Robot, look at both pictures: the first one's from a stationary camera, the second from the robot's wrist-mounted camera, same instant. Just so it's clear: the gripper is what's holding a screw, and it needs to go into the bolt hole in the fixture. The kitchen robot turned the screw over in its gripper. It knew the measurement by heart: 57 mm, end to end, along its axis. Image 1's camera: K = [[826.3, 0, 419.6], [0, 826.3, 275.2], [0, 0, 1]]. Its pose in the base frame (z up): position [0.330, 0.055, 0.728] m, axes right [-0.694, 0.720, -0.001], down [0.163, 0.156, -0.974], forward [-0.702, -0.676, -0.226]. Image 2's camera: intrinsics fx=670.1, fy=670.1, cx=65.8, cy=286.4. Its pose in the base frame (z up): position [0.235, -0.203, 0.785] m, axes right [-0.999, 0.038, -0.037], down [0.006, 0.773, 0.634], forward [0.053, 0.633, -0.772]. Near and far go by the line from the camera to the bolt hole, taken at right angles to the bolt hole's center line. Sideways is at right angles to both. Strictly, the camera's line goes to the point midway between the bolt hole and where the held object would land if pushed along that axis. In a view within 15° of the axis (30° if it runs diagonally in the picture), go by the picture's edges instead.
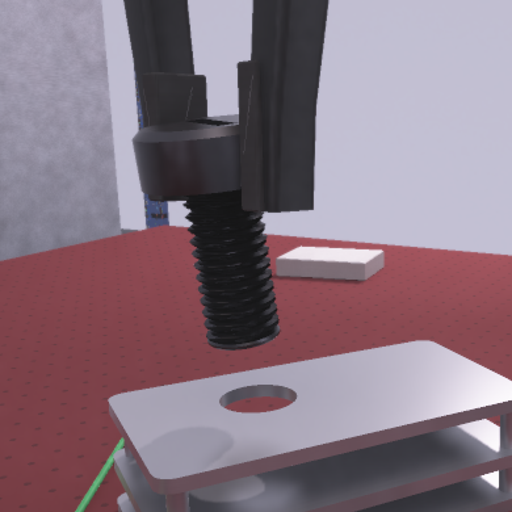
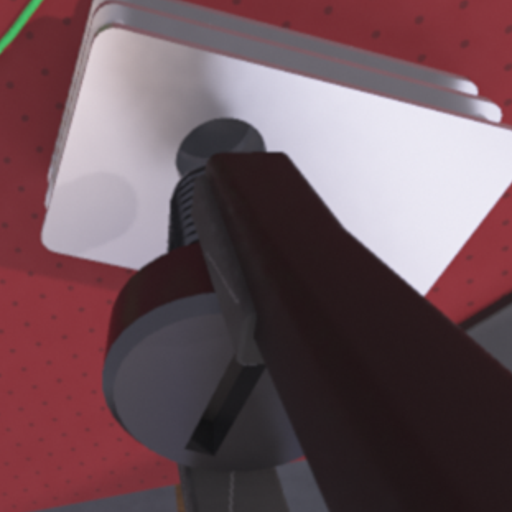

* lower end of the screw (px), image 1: (244, 337)
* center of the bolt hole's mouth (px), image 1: (258, 398)
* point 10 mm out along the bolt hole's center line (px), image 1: (256, 363)
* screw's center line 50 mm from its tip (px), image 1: (214, 150)
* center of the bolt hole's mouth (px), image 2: (220, 159)
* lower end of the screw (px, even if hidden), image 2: (216, 201)
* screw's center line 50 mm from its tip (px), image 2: (226, 366)
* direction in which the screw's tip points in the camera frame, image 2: [0.14, -0.62, 0.77]
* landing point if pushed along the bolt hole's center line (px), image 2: (205, 159)
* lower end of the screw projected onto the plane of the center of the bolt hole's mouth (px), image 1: (247, 401)
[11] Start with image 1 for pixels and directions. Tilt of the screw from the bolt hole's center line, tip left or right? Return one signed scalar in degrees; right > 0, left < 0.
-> 6
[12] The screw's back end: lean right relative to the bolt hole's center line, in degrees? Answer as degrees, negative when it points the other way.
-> -6
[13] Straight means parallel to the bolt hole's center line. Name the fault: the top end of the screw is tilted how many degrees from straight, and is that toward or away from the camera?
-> 2 degrees toward the camera
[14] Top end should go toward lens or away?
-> away
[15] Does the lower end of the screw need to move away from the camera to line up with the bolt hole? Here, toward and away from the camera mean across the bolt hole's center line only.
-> yes
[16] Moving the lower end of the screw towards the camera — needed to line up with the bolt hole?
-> no
